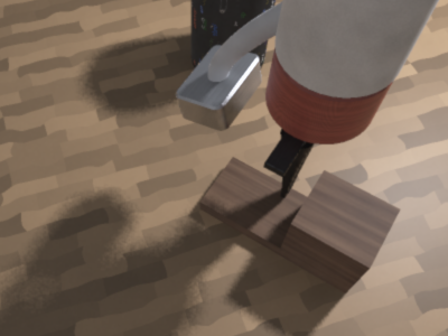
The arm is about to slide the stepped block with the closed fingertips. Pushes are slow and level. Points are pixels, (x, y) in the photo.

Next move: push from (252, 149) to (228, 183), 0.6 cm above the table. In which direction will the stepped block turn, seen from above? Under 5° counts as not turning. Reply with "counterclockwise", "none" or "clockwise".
counterclockwise
